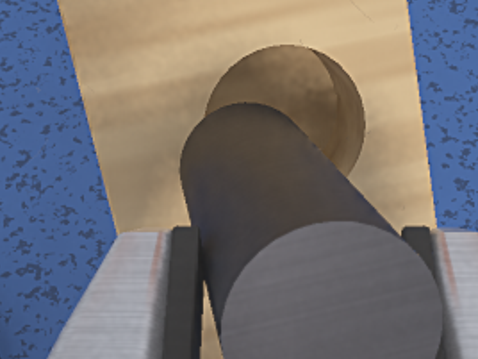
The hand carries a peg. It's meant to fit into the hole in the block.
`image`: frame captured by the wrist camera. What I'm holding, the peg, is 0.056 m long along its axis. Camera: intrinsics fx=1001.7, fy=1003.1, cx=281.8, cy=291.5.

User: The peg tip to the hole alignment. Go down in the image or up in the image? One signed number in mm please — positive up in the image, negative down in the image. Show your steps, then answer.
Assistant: Tip at (246, 169), hole at (285, 129)
Gap along the axis ≈ 4.4 mm
Pushed straight in, it lands at (240, 162)
Its miss has a component of 30.7 px down in the image
Scale that way ≈ 7.59 px/mm
Offset = 30.7 / 7.59 = 4.0 mm
Final answer: 4.0
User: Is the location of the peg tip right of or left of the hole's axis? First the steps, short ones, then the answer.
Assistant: Tip at (246, 169), hole at (285, 129)
Gap along the axis ≈ 4.4 mm
Pushed straight in, it lands at (240, 162)
Its miss has a component of 44.9 px left
Scale that way ≈ 7.53 px/mm
Offset = 44.9 / 7.53 = 6.0 mm
Final answer: left
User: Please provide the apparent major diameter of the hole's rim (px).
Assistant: 167 px
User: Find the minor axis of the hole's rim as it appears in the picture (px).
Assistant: 159 px
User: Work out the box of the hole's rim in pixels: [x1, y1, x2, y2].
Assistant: [203, 44, 365, 209]
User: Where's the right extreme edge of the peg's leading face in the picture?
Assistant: (311, 167)
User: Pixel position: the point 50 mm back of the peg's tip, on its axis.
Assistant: (318, 303)
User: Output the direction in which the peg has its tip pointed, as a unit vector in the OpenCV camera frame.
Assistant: [-0.15, -0.33, 0.93]
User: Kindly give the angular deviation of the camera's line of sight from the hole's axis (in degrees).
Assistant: 15 degrees
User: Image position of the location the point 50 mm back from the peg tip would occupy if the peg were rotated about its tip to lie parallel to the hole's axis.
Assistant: (347, 302)
